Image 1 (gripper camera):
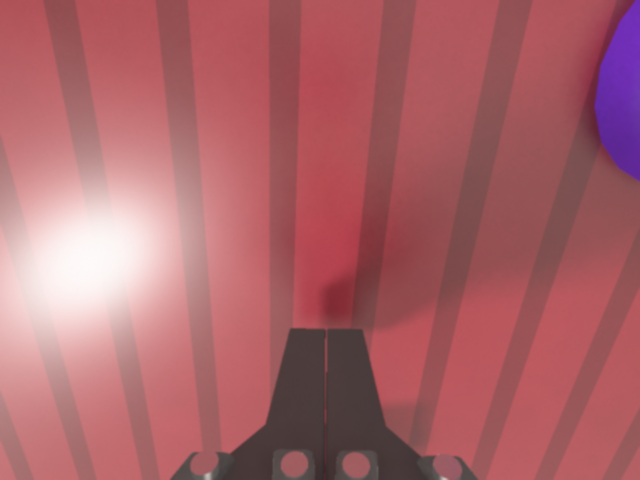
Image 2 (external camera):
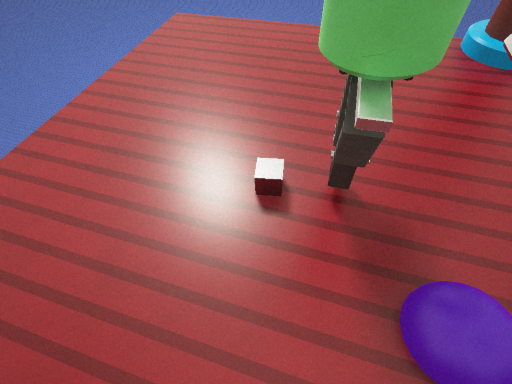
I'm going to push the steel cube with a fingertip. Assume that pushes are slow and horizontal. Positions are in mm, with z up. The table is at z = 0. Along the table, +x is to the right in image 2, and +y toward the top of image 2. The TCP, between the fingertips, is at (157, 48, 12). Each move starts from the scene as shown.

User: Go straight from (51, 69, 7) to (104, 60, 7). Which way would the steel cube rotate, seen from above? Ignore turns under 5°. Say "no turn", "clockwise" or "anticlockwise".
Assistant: clockwise

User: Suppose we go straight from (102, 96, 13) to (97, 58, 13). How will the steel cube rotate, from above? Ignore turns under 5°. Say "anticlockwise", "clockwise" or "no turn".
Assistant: anticlockwise
